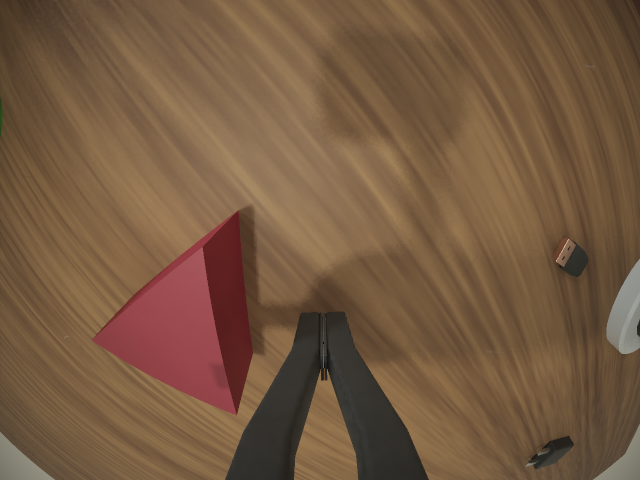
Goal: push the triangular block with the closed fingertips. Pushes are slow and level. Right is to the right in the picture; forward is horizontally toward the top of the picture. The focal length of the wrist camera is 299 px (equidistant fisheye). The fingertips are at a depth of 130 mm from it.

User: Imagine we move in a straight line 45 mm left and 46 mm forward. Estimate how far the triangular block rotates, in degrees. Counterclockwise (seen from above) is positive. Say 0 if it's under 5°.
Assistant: 32
